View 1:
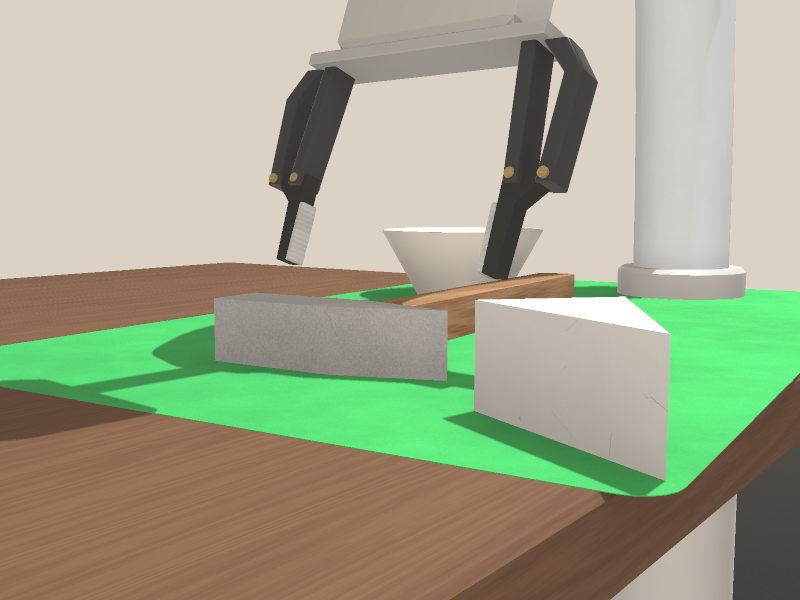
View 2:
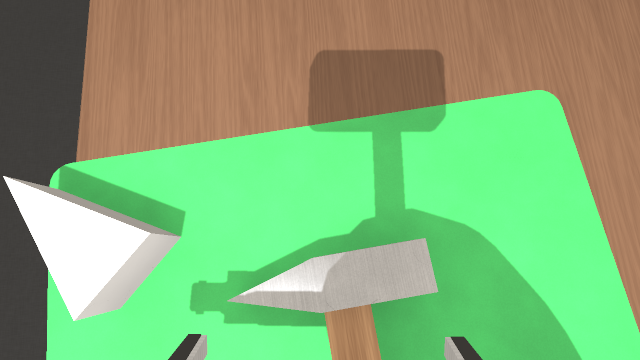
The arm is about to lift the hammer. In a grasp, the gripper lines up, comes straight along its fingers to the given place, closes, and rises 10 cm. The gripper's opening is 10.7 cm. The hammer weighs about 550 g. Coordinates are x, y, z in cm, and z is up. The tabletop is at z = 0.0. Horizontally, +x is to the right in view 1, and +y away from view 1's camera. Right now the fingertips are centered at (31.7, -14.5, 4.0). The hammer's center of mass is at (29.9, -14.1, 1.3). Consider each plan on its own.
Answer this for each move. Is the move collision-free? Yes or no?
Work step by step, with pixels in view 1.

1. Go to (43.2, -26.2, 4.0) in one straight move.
Path of the gripper's tip: (380, 268) to (757, 298)
Height above the table: 4.0 cm to 4.0 cm
Nothing is in the way.
Answer: Yes

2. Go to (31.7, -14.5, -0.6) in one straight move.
Path of the gripper's tip: (380, 268) to (380, 374)
Height above the table: 4.0 cm to -0.6 cm
After 3.9 cm, a finger hits the table at (494, 375).
Answer: No

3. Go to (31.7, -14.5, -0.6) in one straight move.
Path of the gripper's tip: (380, 268) to (380, 374)
Height above the table: 4.0 cm to -0.6 cm
After 3.9 cm, a finger hits the table at (494, 376).
Answer: No

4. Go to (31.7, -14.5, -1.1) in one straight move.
Path of the gripper's tip: (380, 268) to (380, 385)
Height above the table: 4.0 cm to -1.1 cm
After 3.9 cm, a finger hits the table at (494, 376).
Answer: No
